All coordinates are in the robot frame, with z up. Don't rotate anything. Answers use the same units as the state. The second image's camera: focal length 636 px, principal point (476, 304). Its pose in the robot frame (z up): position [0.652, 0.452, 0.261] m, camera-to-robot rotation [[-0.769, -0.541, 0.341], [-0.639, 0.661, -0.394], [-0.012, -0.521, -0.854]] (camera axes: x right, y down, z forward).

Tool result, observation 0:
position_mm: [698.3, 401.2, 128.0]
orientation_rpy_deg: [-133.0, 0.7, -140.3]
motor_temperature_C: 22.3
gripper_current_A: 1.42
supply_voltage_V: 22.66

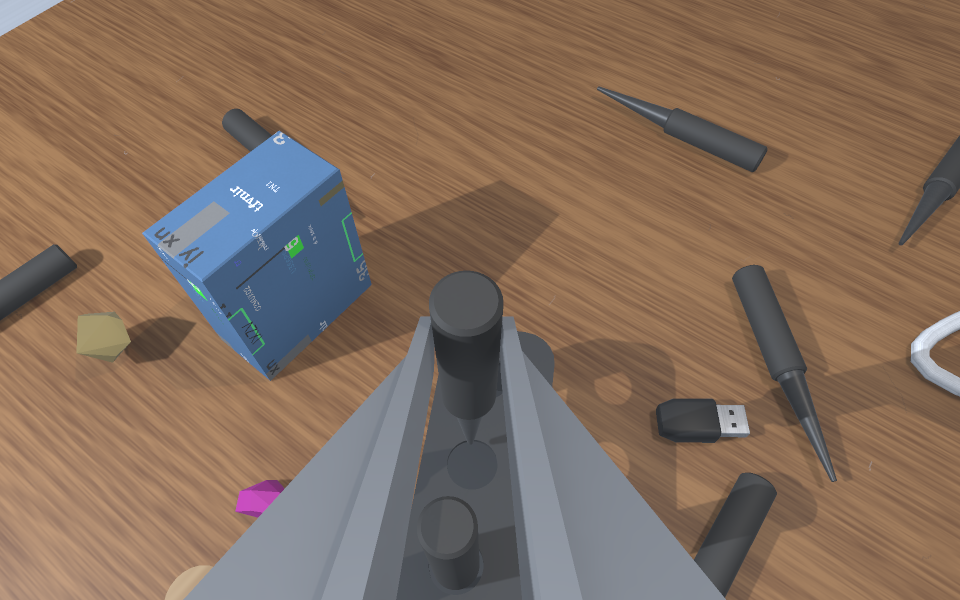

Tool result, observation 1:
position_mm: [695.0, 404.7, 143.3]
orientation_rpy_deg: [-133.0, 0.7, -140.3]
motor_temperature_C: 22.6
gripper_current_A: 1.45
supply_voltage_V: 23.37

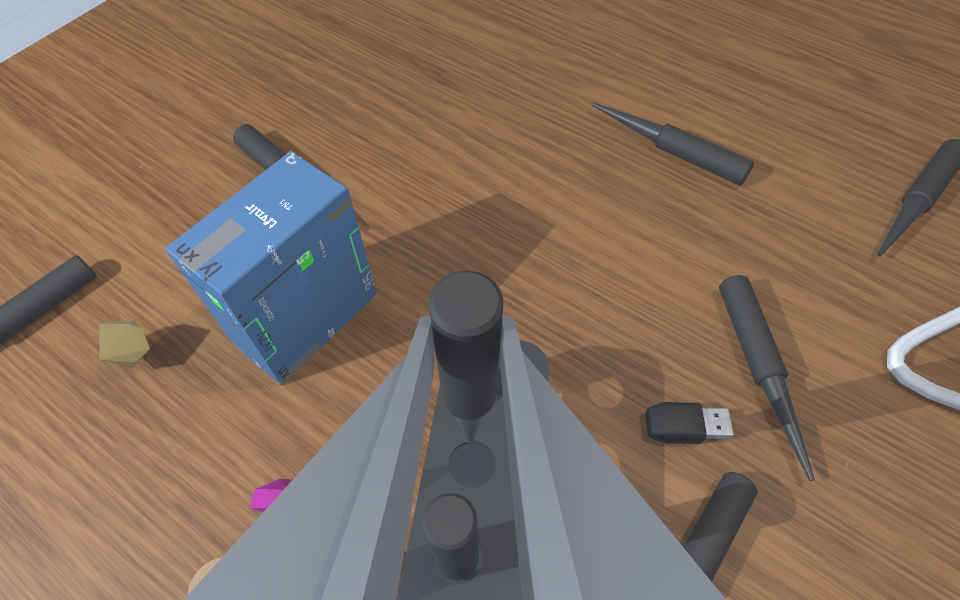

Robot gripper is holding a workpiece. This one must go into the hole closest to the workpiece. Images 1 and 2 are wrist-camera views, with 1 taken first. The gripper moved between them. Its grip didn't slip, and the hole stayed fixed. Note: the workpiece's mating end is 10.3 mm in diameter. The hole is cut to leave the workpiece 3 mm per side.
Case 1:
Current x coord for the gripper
695.0
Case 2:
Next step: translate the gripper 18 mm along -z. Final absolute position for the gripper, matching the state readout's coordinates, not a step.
[695.0, 404.7, 125.3]
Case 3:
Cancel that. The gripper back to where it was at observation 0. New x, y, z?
[698.3, 401.2, 128.0]
